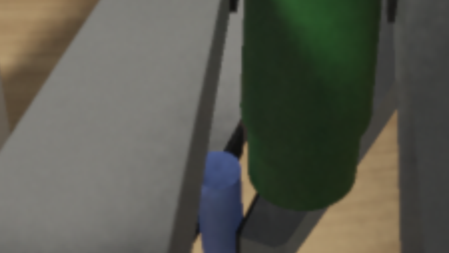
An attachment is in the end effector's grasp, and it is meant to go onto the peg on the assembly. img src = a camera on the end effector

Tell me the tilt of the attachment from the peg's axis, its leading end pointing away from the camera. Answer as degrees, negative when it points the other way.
-6
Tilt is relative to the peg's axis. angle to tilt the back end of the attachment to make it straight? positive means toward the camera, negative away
+6°
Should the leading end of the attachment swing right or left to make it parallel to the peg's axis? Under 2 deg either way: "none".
none
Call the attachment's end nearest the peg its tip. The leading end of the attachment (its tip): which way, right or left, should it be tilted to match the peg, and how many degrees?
Right, 2°
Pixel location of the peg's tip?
[217, 169]
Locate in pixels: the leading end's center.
[301, 171]
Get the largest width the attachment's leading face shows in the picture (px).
109 px
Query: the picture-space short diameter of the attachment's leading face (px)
79 px
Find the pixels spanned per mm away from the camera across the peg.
6.2
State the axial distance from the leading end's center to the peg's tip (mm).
0.8 mm
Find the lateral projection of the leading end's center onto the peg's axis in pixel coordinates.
[217, 166]
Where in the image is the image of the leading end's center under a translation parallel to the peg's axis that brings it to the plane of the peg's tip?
[301, 175]
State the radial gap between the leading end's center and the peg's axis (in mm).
10.8 mm
